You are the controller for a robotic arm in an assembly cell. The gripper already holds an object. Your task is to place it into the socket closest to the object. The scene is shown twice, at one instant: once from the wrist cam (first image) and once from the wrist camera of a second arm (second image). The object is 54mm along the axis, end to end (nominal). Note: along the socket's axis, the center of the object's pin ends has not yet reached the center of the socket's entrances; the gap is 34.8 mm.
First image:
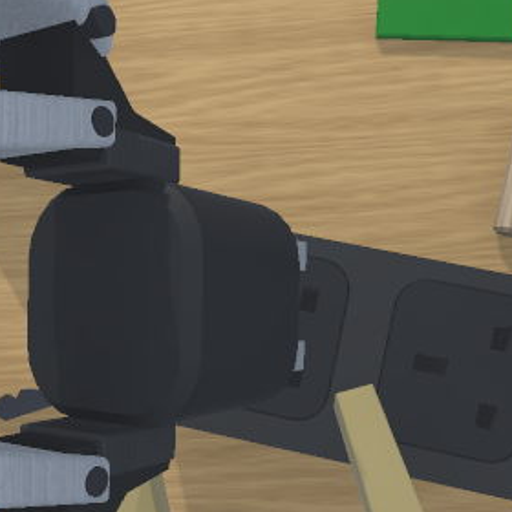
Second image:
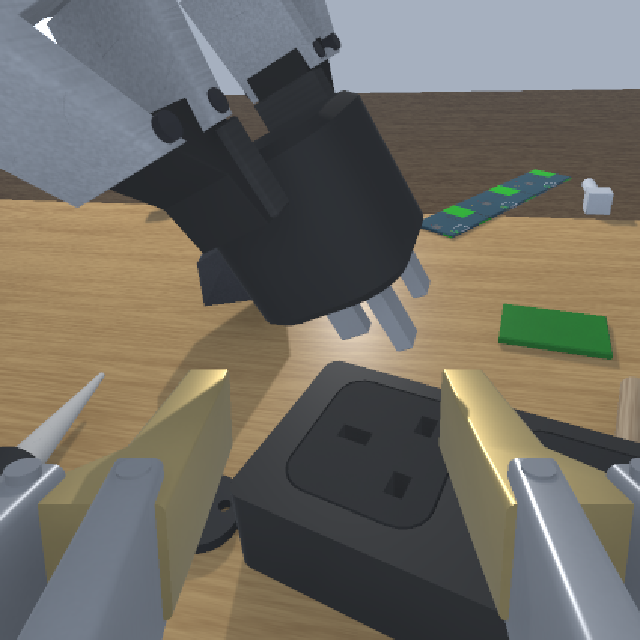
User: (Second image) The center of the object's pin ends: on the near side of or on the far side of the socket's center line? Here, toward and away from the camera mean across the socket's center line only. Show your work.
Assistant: Tip at (382, 325), socket at (379, 442)
Gap along the axis ≈ 34.8 mm
Pushed straight in, it lands at (384, 428)
Its miss has a component of 14.1 px to the far side
Scale that way ≈ 2.67 px/mm
Offset = 14.1 / 2.67 = 5.3 mm
Final answer: Far side
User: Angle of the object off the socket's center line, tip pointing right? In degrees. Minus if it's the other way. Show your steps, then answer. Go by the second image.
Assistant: Tip at (382, 325)
50 mm back along its center line: (278, 153)
If it were straight, that would be at (379, 128)
The difference has a component of 103.9 px left
At about 4.54 px/mm, that's 103.9 / 4.54 = 22.9 mm
Its rear end leans asin(22.9 / 50) = 27° that way, so its tip points right
Final answer: 27
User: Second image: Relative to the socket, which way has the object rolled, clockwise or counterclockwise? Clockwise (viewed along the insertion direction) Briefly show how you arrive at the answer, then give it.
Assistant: Across its tip, its midline runs from (345, 337) to (423, 312)
Matched to the socket, that would run from (347, 332) to (421, 317)
So it's rolled about 10° counterclockwise
Final answer: Counterclockwise
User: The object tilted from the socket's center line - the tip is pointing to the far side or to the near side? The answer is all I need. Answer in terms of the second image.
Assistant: Near side
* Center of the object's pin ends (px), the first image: (261, 305)
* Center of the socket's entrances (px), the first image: (267, 330)
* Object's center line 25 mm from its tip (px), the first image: (198, 303)
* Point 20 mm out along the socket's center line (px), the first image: (263, 329)
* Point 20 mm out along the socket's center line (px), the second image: (378, 385)
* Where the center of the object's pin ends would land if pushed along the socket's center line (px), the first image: (268, 311)
